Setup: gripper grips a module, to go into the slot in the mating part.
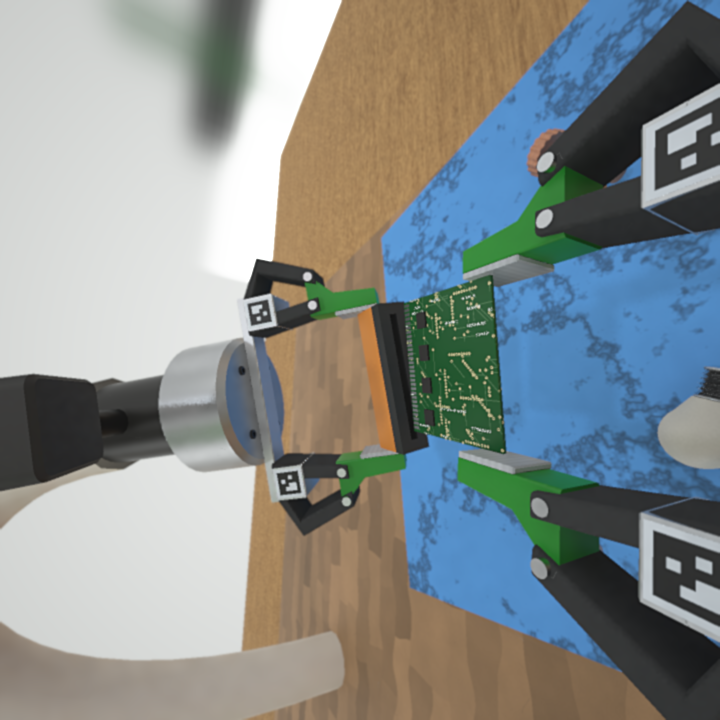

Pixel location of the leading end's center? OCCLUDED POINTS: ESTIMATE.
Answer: (410, 367)

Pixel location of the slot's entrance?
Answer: (403, 376)

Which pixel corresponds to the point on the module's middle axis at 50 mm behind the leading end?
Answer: (498, 365)

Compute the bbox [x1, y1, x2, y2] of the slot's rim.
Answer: [389, 313, 417, 440]

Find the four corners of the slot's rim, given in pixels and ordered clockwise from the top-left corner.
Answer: (389, 314), (396, 313), (417, 438), (411, 440)

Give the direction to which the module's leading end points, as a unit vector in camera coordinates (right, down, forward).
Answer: [-0.45, 0.01, 0.89]

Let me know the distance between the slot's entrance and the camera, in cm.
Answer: 16.3 cm

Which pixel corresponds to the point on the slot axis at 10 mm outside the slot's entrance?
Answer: (415, 375)

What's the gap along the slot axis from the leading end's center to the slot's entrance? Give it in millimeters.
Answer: 7.4 mm

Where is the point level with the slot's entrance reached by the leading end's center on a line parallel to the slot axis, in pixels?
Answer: (402, 368)

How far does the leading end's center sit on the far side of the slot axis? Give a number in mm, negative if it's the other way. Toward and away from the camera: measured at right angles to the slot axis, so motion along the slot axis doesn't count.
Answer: -0.4

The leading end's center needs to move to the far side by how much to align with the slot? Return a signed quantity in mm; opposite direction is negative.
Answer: +0.4

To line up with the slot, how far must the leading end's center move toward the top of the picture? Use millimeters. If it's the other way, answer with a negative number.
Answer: -4.0

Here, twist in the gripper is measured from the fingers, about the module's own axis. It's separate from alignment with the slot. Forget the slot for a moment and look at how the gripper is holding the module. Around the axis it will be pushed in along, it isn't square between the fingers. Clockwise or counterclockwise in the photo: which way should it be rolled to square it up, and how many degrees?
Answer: clockwise, 8 degrees

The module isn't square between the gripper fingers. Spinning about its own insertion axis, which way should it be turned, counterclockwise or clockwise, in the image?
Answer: clockwise

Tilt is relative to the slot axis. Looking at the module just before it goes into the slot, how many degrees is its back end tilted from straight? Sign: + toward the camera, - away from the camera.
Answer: -2°

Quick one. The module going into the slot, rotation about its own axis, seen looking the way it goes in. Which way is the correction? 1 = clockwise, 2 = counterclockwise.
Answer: 2

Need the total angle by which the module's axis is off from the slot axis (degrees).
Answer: 4°
